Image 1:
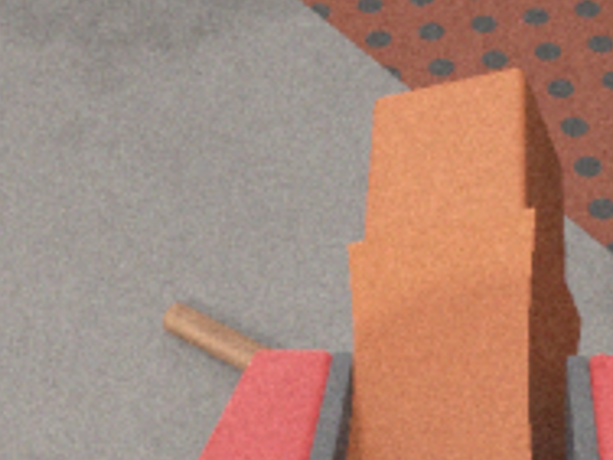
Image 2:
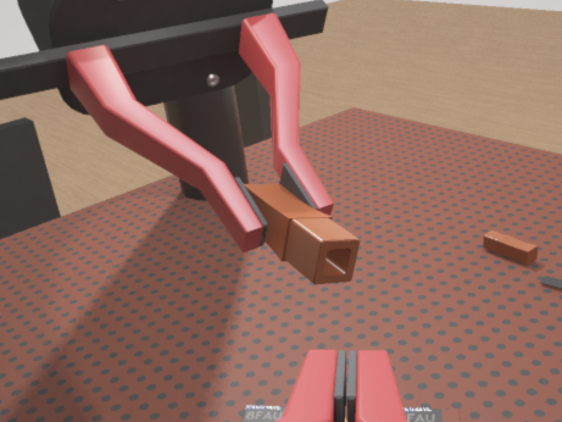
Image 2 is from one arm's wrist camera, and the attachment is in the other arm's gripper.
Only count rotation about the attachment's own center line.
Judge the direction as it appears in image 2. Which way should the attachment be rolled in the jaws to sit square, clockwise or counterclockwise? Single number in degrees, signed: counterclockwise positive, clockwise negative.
+16.7
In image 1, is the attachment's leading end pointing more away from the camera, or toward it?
Away
